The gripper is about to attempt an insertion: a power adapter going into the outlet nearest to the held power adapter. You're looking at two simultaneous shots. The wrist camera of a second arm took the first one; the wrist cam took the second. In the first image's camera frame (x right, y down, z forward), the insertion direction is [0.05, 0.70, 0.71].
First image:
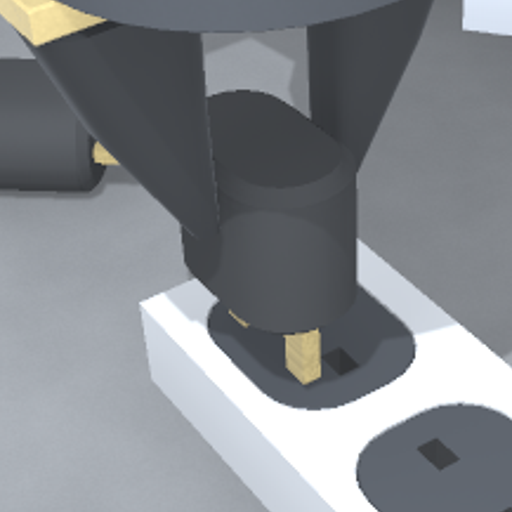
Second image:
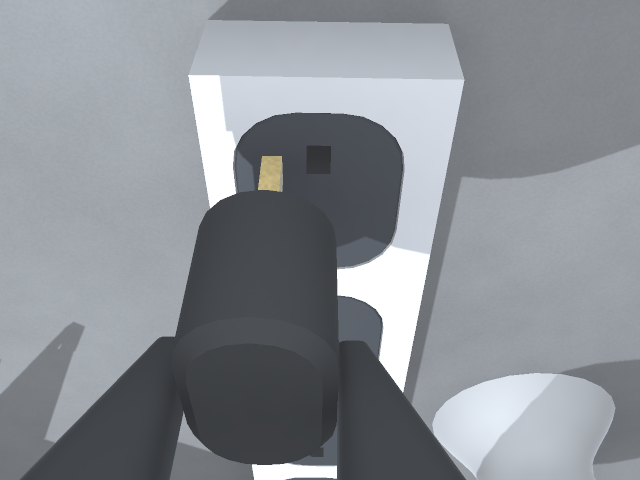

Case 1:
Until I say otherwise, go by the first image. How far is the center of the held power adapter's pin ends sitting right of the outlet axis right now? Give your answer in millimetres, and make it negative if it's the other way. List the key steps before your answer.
Leading end at (273, 345), outlet at (309, 332)
Gap along the axis ≈ 2.0 mm
Pushed straight in, it lands at (274, 352)
Its miss has a component of 36.6 px left
Scale that way ≈ 4.8 px/mm
Offset = 36.6 / 4.8 = 7.6 mm
Answer: -7.6
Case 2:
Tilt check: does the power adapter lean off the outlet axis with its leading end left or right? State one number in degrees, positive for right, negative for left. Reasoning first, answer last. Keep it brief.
Leading end at (273, 345)
30 mm back along its center line: (265, 225)
If it were straight, that would be at (265, 228)
The difference has a component of 0.5 px right
At about 5.24 px/mm, that's 0.5 / 5.24 = 0.1 mm
Its back end leans asin(0.1 / 30) = 0° that way
Answer: 0
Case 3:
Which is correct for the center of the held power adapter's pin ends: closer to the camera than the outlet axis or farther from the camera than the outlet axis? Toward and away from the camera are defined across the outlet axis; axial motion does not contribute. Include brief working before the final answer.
The first image: leading end at (273, 345), outlet at (309, 332)
The second image: leading end at (275, 207), outlet at (318, 200)
Let g be the gap along the axis, d the offset away from the first image's camera, and s the offset to the right in the first image
s ≈ -7.6 mm
In the first image it looks -2.2 mm out along the axis: 0.75 g + 0.66 d + 0.01 s = -2.2
In the second image it looks 2.0 mm out along the axis: 0.66 g - 0.65 d + 0.38 s = 2.0
Solving: g = 2.0 mm, d = -5.5 mm
Answer: closer
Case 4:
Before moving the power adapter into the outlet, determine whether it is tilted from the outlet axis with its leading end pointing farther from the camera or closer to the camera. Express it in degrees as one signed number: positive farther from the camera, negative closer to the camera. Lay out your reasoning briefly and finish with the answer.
If it were straight, the power adapter would be seen about 48° from end-on
It's seen about 50° from end-on
Its back end leans 50 - 48 = 2° farther from the camera, so its leading end points closer to the camera
Answer: -2
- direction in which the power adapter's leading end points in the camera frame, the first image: [0.05, 0.72, 0.69]
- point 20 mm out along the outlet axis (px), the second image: (316, 267)
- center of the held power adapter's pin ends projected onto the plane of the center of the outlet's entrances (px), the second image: (275, 201)
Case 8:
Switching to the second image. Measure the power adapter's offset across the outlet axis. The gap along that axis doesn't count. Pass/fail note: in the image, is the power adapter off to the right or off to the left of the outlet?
Off to the left
